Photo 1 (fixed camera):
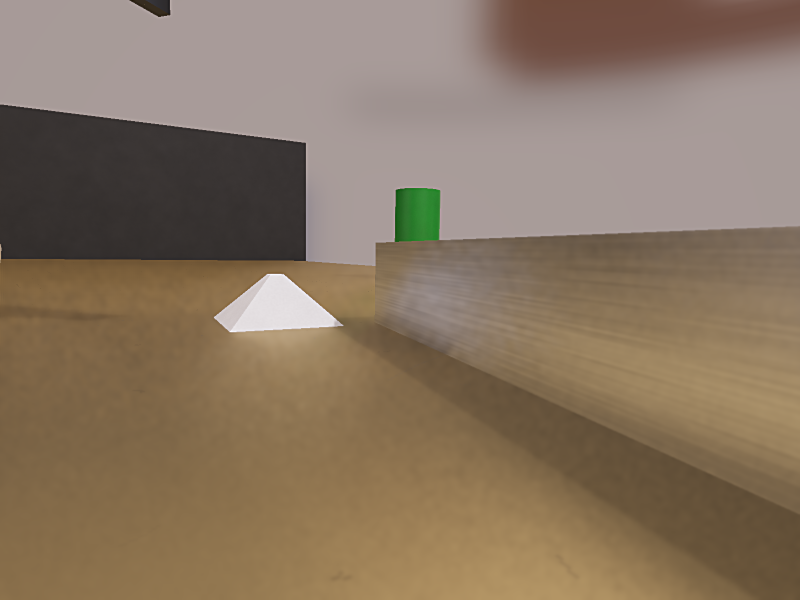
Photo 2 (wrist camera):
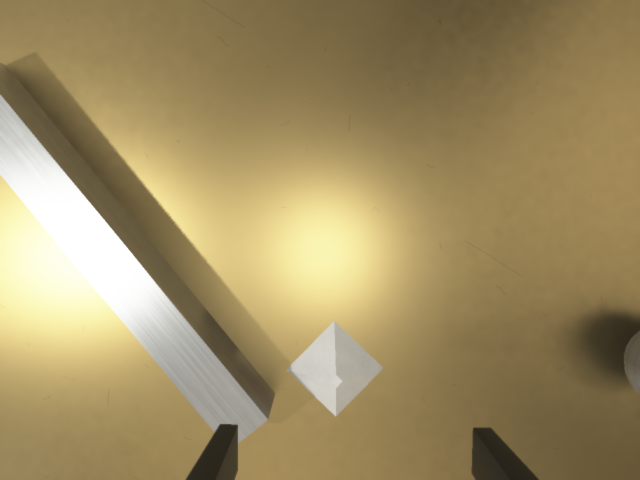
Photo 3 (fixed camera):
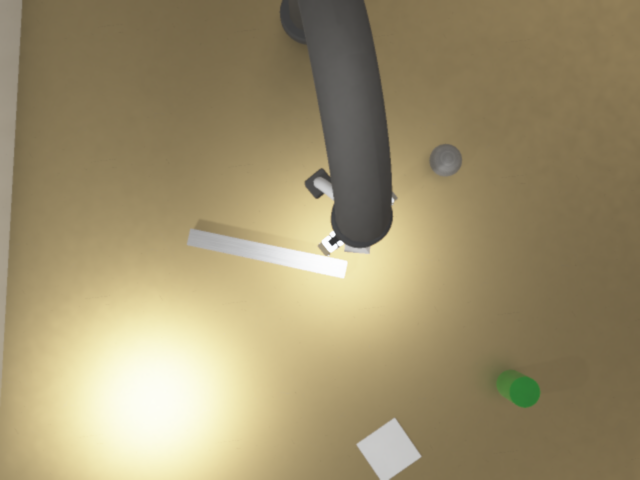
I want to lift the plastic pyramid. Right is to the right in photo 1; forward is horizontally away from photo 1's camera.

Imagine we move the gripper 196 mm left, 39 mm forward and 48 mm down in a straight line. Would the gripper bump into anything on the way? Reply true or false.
false
